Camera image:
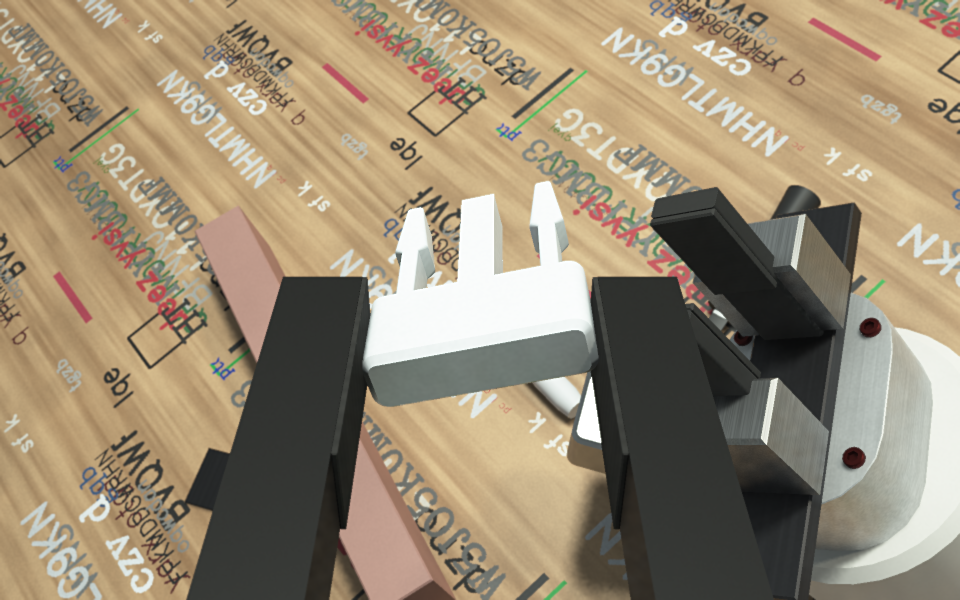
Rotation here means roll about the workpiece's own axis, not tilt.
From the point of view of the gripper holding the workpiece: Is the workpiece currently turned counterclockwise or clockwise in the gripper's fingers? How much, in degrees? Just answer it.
Counterclockwise, 14°

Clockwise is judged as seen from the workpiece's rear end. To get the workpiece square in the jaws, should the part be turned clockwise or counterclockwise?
Clockwise

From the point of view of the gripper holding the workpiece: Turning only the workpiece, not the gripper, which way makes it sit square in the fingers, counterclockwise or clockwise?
Clockwise
